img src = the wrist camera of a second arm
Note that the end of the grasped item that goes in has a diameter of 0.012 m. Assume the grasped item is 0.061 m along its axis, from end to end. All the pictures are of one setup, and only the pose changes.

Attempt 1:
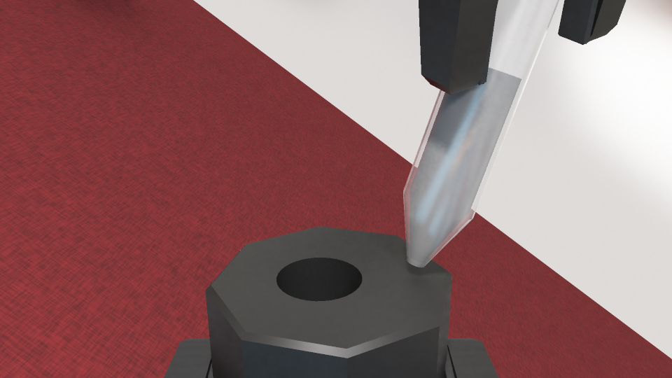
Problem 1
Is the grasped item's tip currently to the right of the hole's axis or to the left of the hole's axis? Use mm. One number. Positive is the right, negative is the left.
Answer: 15.9
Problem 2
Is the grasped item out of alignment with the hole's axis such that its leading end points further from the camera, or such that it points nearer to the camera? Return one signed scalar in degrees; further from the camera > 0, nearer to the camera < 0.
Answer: -8
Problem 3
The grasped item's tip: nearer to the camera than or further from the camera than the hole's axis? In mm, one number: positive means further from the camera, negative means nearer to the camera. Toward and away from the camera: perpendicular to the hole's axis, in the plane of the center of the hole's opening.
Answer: 2.3
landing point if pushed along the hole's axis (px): [415, 273]

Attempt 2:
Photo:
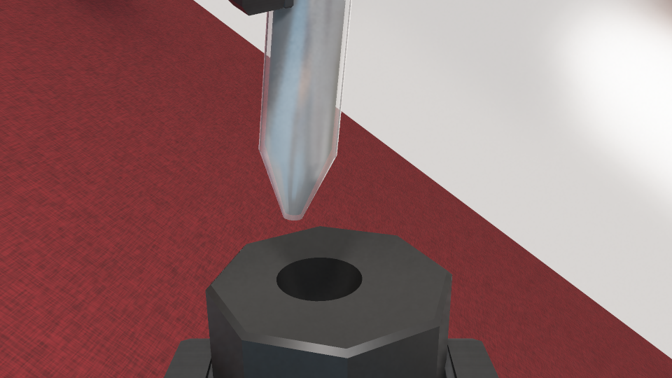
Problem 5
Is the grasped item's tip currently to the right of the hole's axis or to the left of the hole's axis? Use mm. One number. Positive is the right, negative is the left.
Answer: -4.1
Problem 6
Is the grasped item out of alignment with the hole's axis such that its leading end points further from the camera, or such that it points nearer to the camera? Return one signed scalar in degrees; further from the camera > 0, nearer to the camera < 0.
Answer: -4
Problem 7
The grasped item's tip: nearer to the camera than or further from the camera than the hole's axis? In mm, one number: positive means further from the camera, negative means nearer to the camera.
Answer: -0.5
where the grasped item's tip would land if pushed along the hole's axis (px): [294, 280]

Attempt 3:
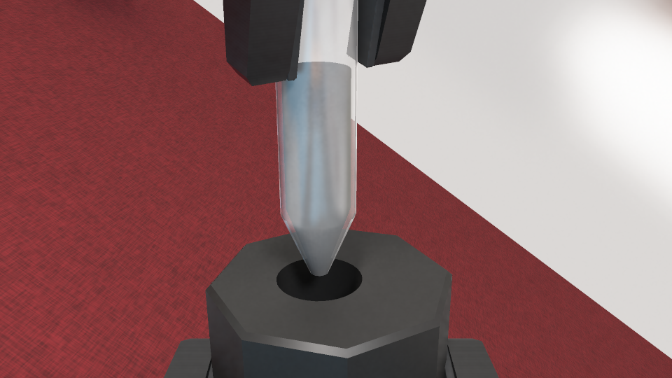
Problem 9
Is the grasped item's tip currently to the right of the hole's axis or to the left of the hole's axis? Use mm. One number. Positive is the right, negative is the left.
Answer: 0.0
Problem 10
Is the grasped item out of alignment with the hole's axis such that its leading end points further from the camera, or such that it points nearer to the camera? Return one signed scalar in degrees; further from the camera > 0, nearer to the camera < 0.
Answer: 0
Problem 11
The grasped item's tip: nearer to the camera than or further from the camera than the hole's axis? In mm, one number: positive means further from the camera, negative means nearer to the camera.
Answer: 0.0
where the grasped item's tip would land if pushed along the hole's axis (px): [319, 278]

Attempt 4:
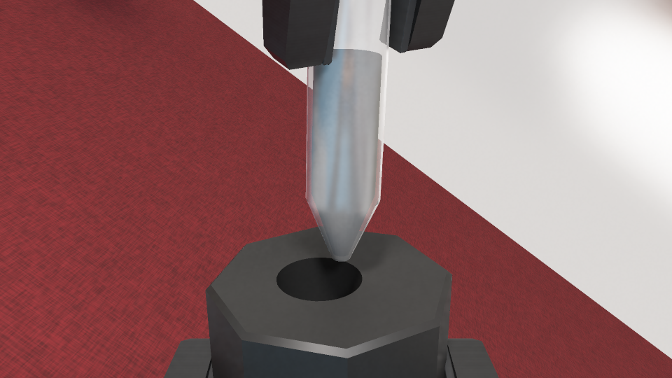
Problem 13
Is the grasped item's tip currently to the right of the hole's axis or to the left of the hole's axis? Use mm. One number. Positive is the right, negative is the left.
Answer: 3.6
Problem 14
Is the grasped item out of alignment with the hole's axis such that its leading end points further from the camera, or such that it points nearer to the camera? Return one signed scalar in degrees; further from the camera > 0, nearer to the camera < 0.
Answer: -1
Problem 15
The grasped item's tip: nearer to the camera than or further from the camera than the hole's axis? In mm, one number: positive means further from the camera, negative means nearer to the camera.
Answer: 1.9
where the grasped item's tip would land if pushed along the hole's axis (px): [340, 272]

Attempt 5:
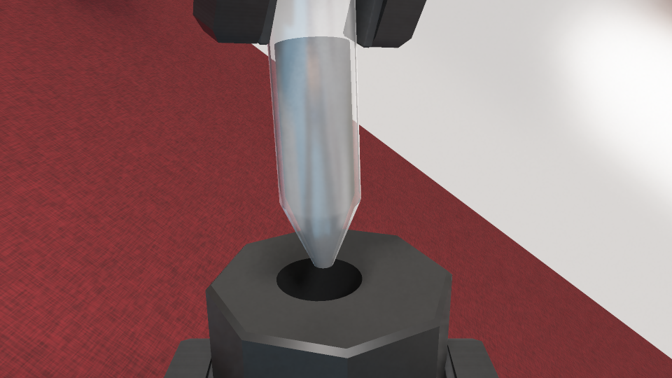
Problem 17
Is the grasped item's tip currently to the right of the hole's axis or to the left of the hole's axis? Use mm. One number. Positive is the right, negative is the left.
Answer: 0.7
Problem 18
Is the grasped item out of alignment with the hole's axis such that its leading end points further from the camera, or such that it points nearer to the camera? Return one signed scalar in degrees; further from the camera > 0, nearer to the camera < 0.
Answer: -1
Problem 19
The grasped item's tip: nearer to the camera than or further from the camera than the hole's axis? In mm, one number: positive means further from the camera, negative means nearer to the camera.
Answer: -6.2
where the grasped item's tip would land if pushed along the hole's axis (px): [324, 298]

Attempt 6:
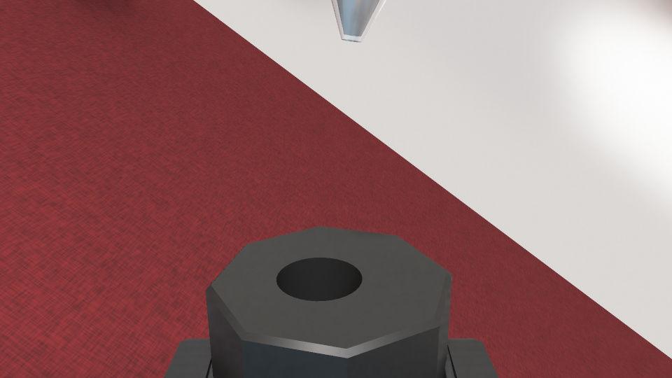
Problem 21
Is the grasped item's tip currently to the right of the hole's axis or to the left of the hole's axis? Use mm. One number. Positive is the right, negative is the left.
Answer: 5.2
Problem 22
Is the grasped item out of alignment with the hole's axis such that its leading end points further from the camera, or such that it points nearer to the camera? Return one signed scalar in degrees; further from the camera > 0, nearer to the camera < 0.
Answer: -6
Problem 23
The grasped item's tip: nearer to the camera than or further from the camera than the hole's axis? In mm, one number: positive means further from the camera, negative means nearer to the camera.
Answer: 1.2
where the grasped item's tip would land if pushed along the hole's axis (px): [350, 274]

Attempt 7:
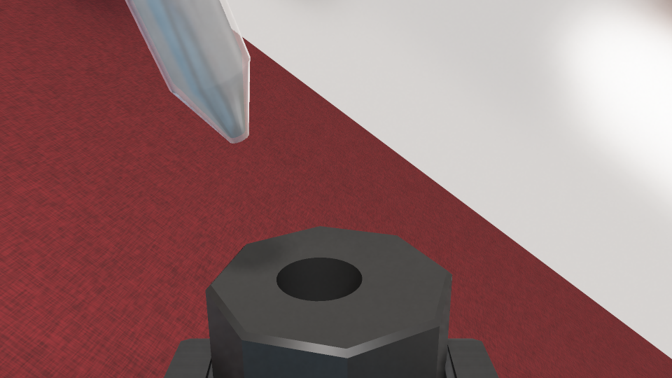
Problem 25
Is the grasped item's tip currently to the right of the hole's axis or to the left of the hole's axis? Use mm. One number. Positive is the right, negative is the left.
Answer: -11.5
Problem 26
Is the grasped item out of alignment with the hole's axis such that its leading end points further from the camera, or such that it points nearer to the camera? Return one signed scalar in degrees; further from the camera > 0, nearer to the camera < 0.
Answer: 8
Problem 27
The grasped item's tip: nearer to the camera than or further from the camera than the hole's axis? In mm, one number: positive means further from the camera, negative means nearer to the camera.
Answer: -2.9
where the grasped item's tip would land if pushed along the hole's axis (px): [248, 290]

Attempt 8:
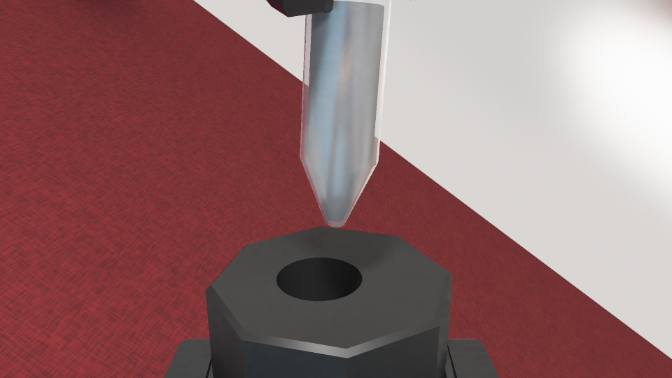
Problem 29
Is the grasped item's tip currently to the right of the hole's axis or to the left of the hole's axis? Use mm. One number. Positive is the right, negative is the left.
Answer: 2.6
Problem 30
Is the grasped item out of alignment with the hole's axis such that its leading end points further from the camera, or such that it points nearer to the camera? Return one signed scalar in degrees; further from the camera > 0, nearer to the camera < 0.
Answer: -3
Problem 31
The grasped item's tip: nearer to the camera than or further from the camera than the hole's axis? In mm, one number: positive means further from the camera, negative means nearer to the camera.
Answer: -1.0
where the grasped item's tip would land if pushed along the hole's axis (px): [335, 281]
